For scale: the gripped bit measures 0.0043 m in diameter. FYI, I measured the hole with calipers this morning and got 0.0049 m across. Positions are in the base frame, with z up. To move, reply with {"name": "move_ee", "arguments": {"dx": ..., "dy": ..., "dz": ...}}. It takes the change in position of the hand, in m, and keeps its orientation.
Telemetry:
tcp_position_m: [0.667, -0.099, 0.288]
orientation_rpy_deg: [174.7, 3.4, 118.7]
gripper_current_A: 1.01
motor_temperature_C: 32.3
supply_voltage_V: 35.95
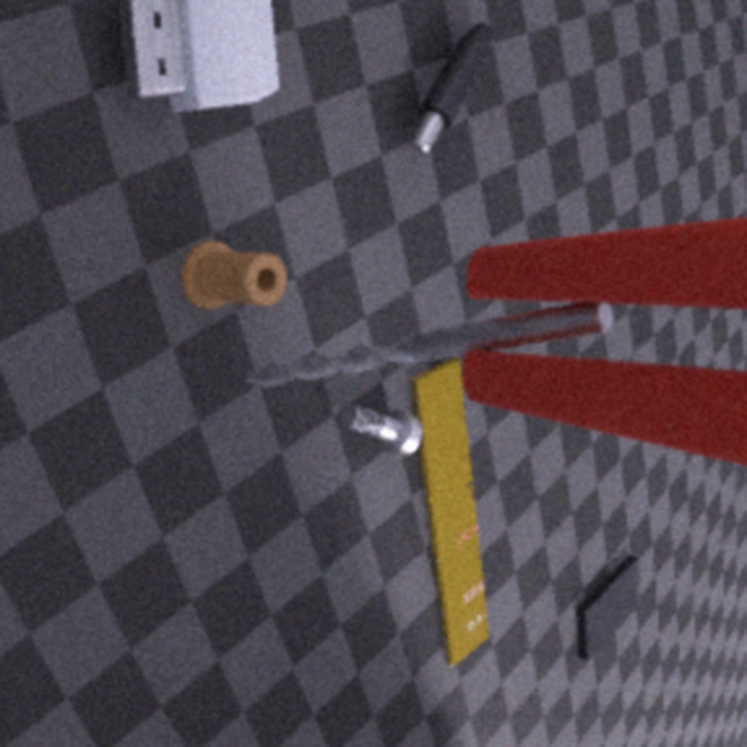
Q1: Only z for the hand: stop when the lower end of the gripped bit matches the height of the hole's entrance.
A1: {"name": "move_ee", "arguments": {"dx": 0.000, "dy": 0.000, "dz": -0.017}}
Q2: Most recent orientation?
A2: [174.7, 3.4, 118.7]
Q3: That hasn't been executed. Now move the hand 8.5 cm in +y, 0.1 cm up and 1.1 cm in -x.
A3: {"name": "move_ee", "arguments": {"dx": -0.011, "dy": 0.085, "dz": 0.001}}
